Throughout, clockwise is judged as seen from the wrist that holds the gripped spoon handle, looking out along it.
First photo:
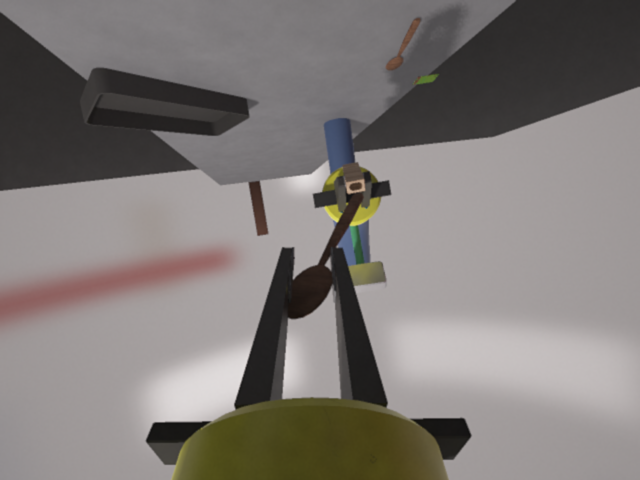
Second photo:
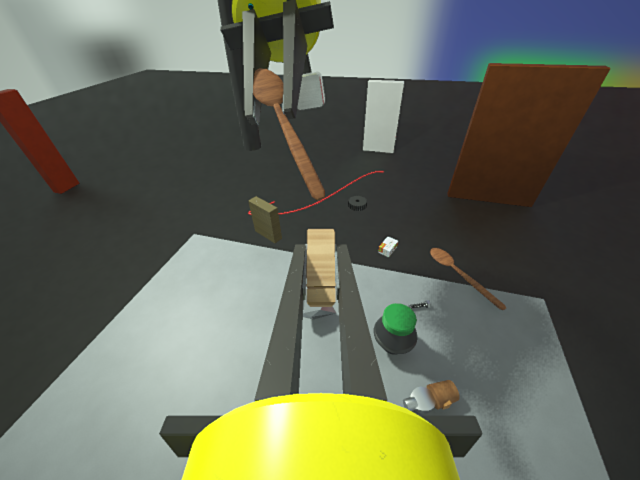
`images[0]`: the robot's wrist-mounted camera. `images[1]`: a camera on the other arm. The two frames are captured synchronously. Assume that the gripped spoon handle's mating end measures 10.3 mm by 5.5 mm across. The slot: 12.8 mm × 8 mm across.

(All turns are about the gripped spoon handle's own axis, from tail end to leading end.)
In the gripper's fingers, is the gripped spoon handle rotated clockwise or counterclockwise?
counterclockwise
